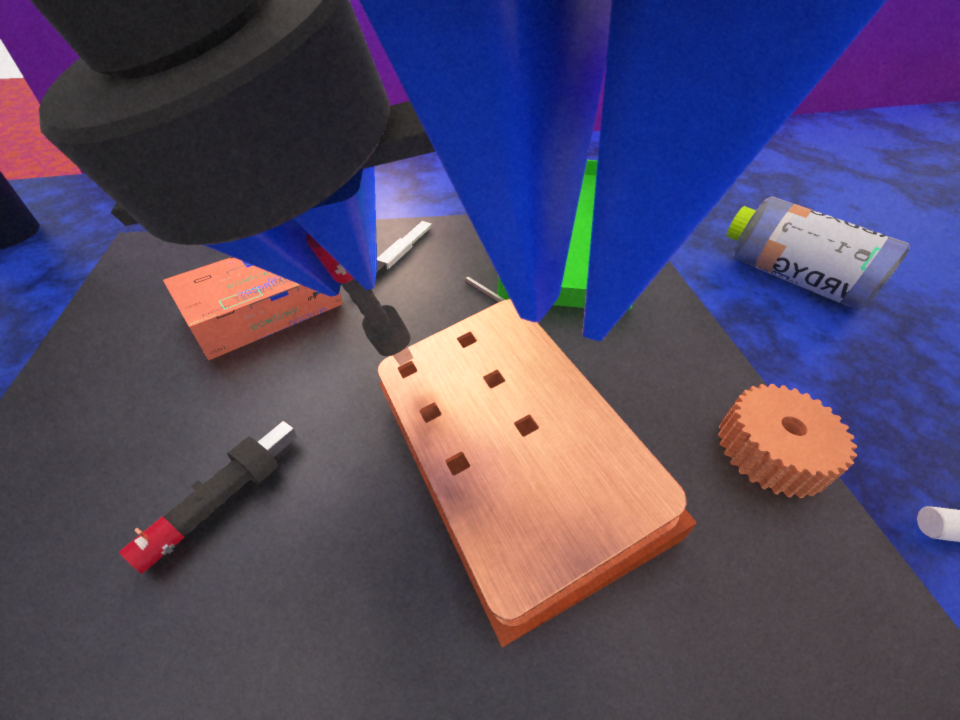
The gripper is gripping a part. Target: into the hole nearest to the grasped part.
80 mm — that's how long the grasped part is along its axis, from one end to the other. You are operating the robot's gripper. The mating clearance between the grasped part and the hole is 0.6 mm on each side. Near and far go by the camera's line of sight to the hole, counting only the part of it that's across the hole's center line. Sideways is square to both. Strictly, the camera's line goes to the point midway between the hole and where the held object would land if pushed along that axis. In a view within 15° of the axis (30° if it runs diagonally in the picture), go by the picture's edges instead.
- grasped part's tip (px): (404, 356)
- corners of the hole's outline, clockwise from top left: (396, 367), (412, 360), (418, 371), (402, 379)
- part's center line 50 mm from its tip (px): (358, 290)
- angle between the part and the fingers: 0°
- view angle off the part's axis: 40°
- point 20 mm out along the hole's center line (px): (396, 345)
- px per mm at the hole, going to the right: 1.9
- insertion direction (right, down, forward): [0.16, 0.61, 0.78]
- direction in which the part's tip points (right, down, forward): [0.23, 0.53, 0.82]
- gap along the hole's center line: 17 mm
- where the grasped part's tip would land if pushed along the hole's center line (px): (413, 376)
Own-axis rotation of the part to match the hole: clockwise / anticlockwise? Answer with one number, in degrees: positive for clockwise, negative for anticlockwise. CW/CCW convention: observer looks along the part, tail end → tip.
-2
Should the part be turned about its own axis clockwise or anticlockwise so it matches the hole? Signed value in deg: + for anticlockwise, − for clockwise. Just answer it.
2
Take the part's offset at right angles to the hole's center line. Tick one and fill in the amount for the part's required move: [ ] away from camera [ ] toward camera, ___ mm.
Away from camera, 6 mm
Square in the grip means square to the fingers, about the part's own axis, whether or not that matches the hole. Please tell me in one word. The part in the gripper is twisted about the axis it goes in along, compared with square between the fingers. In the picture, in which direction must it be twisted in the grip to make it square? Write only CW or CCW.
CW
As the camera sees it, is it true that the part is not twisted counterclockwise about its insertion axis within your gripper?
No
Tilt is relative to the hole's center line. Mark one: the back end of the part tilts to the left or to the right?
left
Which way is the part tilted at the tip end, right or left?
Right
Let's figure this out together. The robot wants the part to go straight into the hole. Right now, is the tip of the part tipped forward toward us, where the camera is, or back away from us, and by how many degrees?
Back away from us, 3 degrees.
